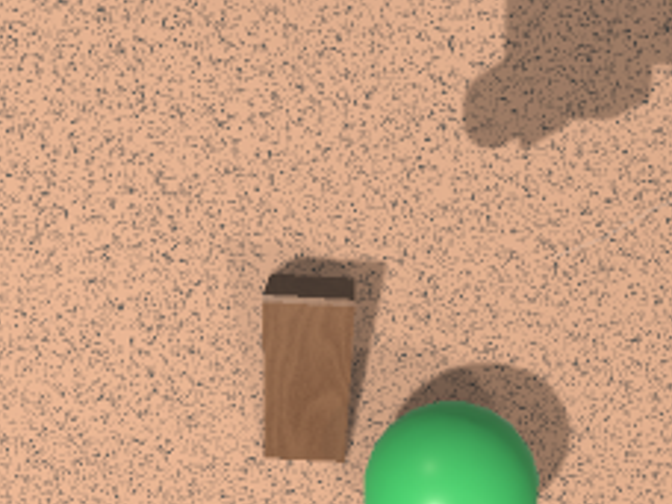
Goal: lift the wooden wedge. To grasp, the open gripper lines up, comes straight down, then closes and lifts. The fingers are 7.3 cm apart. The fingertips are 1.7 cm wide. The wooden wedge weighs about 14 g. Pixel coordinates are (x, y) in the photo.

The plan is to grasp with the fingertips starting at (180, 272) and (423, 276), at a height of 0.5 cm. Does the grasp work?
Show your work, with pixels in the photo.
Way in: clear.
The fingers overlap it by 2.0 cm from their tips.
Width at the pads: 2.5 cm
Once gripped, the pads press on it head-on.
Weight: about 14 g
Center of mass: (308, 353), 2.1 cm horizontally from the middle of where it's gripped
The pads can hold that.
Answer: Yes
